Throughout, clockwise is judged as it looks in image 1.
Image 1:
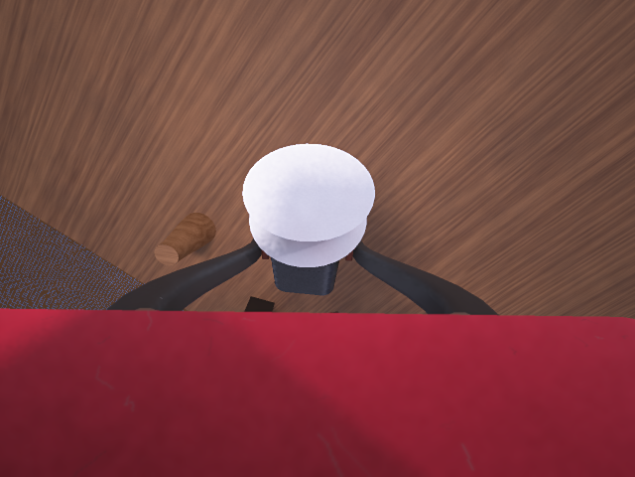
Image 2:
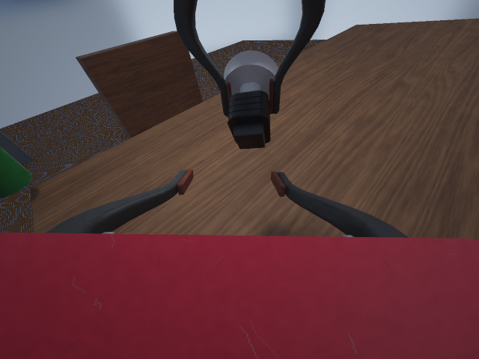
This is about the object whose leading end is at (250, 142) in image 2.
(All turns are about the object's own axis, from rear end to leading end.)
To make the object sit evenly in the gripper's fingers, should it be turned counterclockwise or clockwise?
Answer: counterclockwise

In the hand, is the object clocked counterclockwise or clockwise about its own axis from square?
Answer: clockwise
